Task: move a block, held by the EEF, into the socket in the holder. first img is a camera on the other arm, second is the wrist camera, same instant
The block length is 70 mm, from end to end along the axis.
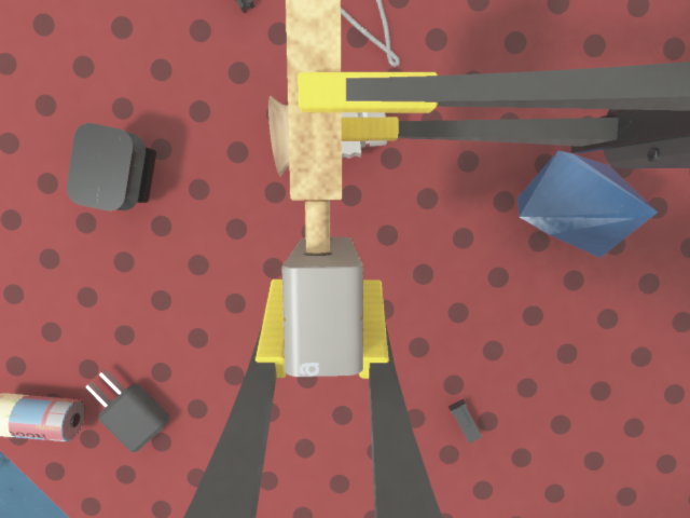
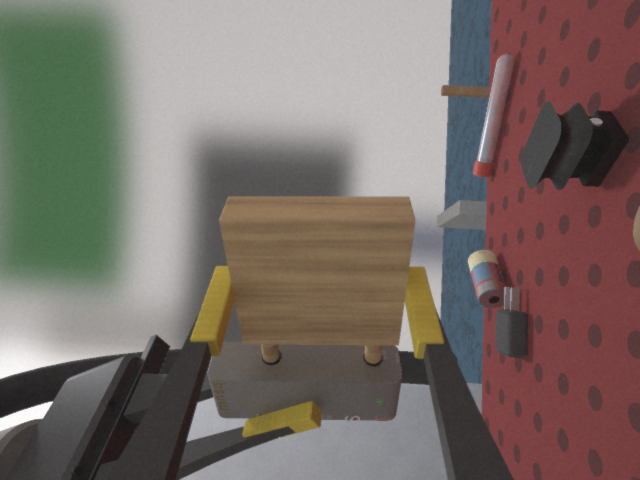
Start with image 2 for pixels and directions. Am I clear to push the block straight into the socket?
Yes. It's lined up and straight, so push it straight in.
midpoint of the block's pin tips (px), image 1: (319,245)
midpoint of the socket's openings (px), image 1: (319,245)
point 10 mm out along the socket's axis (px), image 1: (319,214)
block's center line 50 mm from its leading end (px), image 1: (317,81)
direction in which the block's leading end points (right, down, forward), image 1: [0.01, 0.99, 0.14]
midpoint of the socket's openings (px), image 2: (322,357)
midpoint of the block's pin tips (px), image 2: (321,357)
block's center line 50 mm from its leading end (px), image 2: (318,258)
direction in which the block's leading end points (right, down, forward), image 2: [0.02, 0.81, 0.59]
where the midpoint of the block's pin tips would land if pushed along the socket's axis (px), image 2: (321,357)
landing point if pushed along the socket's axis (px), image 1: (319,246)
